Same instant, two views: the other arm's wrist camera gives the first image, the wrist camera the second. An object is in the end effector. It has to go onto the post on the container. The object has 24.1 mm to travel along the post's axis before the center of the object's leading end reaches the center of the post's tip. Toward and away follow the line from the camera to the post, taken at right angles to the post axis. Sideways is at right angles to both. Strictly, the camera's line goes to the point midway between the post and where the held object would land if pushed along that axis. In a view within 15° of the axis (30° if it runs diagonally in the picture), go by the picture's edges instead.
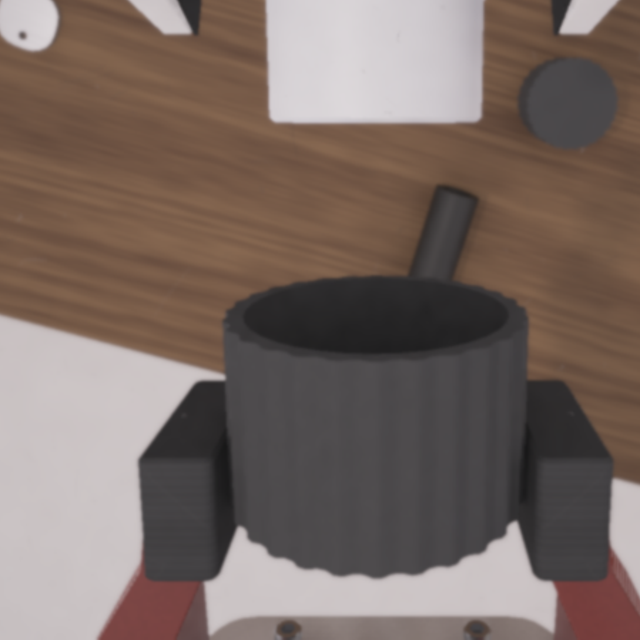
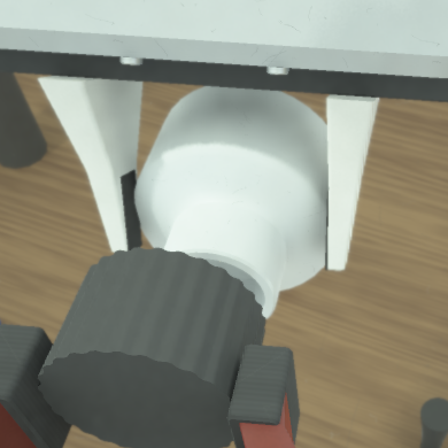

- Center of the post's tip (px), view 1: (376, 121)
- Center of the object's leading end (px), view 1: (376, 309)
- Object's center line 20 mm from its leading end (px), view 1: (377, 451)
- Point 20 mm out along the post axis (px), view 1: (376, 246)
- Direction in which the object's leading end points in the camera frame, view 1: [0.00, -0.99, -0.17]
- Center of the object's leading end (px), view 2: (176, 310)
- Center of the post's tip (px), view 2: (215, 293)
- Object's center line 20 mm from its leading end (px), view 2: (150, 388)
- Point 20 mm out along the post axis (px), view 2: (197, 354)
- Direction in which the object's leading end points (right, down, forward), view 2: [0.08, -0.78, 0.62]
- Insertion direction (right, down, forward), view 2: [0.08, -0.78, 0.62]
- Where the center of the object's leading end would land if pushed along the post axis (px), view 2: (203, 233)
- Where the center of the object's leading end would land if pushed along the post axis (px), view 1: (375, 123)
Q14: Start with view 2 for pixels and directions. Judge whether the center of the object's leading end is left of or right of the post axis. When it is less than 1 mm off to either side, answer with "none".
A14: Left
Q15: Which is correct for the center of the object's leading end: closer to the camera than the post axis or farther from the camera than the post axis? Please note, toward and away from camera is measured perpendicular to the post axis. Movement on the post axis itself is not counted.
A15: Closer
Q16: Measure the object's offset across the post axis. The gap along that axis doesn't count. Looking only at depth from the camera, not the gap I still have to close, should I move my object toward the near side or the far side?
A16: Toward the far side.
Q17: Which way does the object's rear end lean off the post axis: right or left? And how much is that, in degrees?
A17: 0.0°
